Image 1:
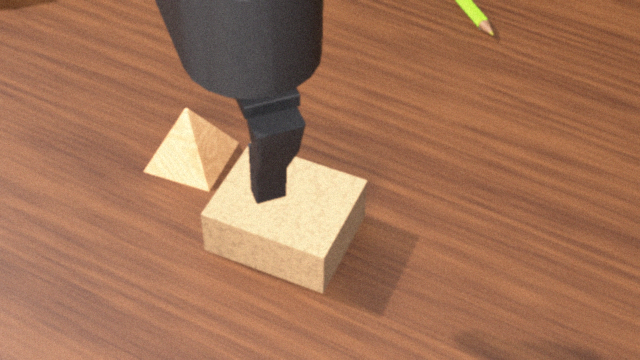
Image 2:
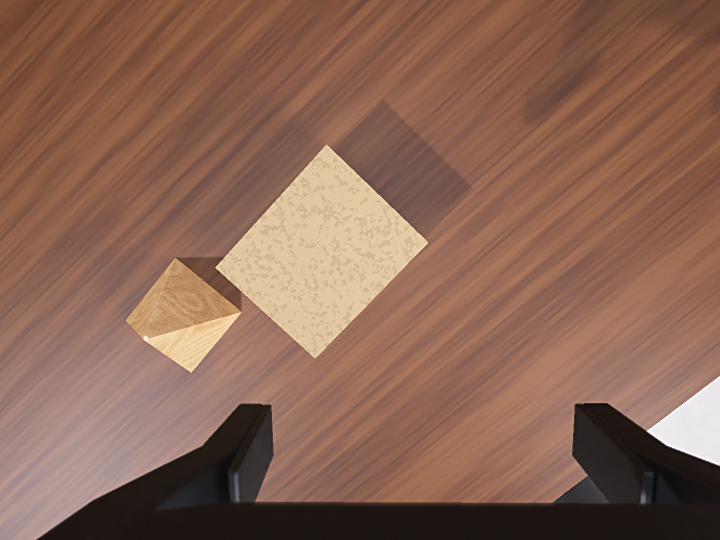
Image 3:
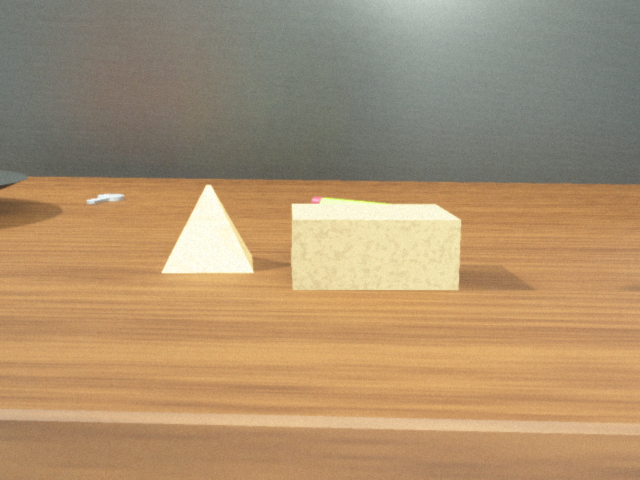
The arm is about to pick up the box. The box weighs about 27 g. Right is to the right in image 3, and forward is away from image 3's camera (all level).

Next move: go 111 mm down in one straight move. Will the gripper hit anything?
Yes.
